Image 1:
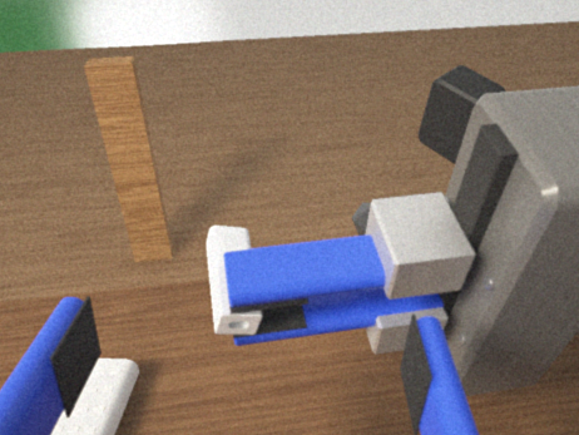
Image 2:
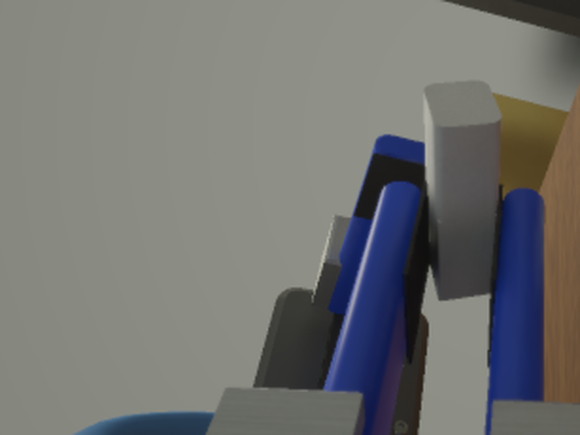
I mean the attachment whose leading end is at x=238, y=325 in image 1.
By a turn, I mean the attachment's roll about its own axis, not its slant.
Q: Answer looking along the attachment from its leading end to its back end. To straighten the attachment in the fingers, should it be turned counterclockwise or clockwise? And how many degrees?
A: counterclockwise, 16°
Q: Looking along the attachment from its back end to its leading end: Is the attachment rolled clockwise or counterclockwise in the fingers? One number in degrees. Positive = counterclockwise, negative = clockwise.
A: 16
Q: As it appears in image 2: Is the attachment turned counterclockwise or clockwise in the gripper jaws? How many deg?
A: counterclockwise, 16°
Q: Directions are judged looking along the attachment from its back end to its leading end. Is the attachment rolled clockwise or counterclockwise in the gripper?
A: counterclockwise
